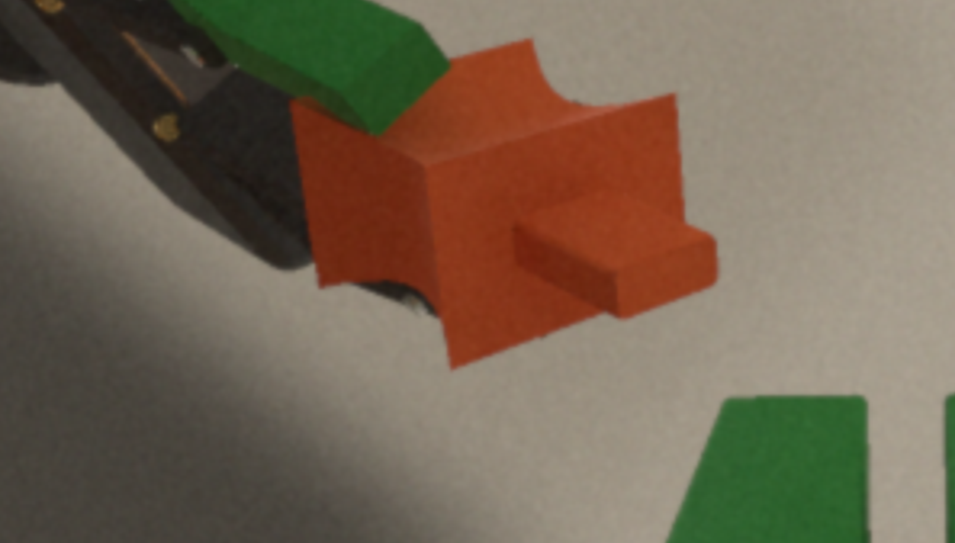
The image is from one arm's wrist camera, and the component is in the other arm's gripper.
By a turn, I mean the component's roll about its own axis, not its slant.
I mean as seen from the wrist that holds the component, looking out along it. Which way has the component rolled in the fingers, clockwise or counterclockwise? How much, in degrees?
Counterclockwise, 30°

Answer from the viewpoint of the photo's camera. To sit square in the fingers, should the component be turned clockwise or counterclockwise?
Counterclockwise

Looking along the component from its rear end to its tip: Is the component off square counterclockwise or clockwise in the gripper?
Counterclockwise

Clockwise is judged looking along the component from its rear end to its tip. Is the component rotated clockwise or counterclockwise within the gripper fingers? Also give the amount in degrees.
Counterclockwise, 30°
